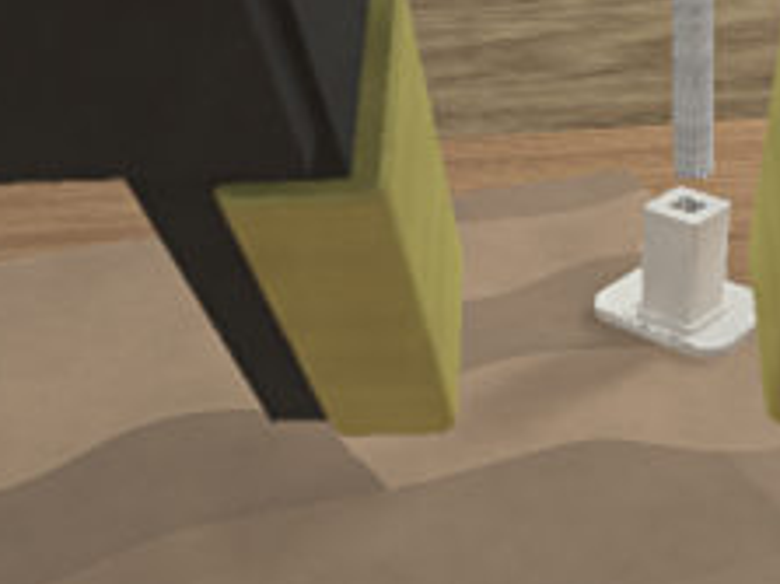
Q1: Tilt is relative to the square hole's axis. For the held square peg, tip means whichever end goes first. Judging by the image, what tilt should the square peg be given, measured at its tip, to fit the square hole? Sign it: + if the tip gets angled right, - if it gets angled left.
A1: -3°
